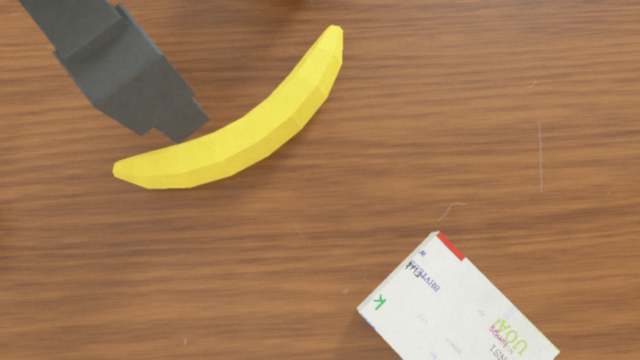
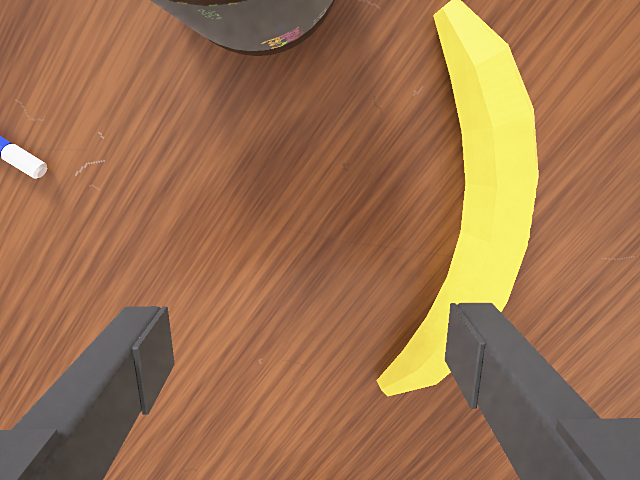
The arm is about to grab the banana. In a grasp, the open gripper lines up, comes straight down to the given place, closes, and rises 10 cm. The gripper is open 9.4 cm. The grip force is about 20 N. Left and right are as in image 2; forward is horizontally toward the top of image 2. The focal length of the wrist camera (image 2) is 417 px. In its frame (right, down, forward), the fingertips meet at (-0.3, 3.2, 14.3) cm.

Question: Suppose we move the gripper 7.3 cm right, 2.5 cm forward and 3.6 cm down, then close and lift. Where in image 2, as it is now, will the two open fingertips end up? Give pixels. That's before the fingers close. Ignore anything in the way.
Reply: (373, 232) and (600, 230)

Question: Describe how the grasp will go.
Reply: It's held firmly, and lifts cleanly.
